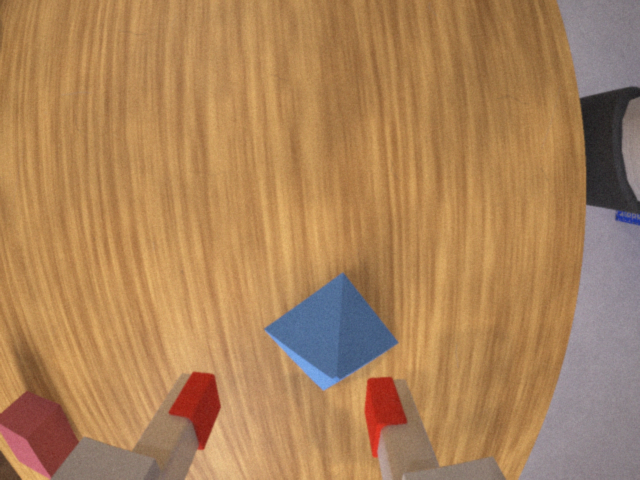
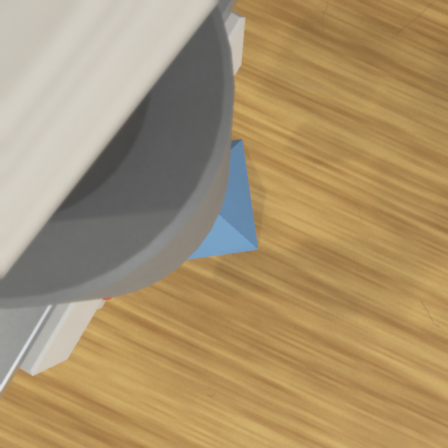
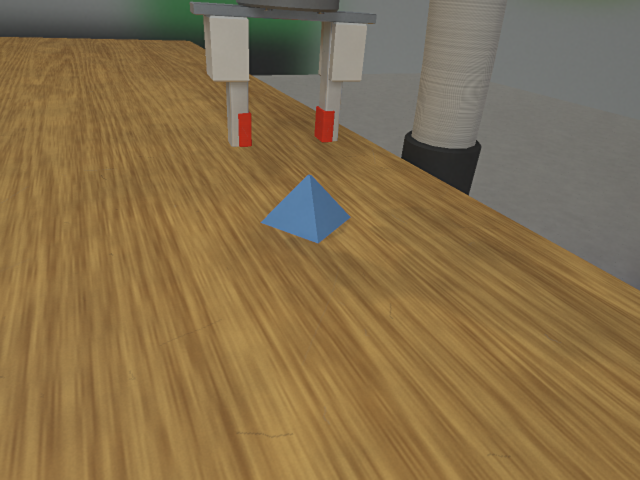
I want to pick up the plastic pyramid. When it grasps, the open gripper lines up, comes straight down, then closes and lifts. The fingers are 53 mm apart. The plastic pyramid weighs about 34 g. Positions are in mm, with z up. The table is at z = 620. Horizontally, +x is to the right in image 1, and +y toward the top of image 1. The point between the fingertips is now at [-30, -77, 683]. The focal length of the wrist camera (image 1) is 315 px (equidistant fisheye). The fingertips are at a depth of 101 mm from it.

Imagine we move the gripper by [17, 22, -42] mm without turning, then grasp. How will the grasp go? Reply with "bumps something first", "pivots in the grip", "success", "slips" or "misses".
misses

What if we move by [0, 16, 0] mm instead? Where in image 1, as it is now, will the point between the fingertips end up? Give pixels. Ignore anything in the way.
[288, 360]

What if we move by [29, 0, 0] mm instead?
[372, 395]

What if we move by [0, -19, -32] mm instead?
[297, 384]

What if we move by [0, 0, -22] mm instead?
[294, 363]

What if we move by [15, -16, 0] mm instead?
[331, 426]
